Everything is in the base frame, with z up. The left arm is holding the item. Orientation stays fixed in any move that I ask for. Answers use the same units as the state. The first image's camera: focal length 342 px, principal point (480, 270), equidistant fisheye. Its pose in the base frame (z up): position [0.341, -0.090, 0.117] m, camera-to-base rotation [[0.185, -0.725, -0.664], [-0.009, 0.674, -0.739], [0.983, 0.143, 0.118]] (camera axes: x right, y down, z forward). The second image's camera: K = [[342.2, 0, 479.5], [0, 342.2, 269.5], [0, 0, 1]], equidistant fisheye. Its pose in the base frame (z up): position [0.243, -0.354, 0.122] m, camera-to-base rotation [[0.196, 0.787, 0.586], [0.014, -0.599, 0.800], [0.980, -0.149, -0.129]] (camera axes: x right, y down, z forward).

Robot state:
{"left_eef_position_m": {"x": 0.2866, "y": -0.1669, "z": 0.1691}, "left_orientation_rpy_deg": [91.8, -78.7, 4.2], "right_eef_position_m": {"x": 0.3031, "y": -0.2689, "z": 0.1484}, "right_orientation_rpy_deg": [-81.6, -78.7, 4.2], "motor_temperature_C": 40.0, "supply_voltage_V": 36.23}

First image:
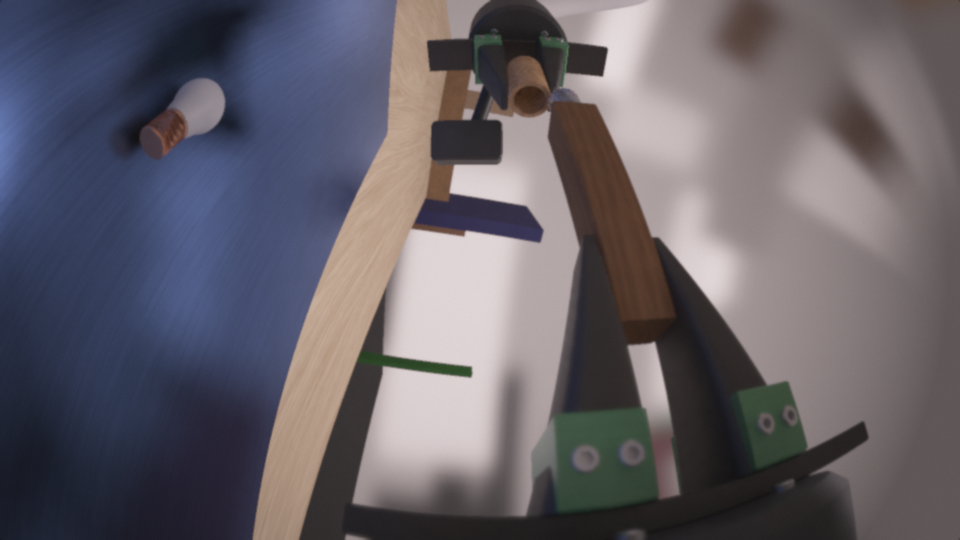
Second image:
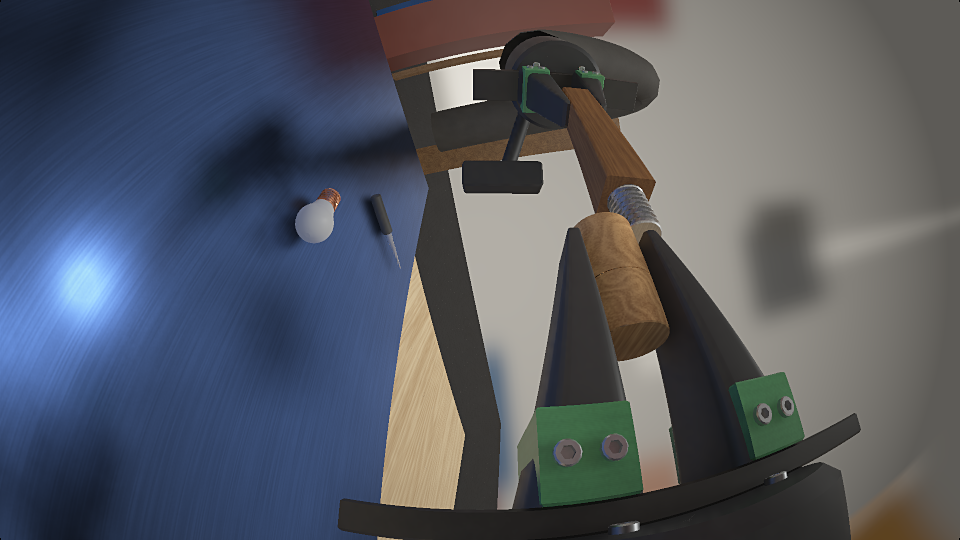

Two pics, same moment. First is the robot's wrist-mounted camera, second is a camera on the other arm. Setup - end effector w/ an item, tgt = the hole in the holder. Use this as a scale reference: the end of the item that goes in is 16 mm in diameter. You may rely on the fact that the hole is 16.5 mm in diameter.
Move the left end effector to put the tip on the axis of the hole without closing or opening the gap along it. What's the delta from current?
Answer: {"x": -0.0043, "y": -0.0005, "z": -0.0160}
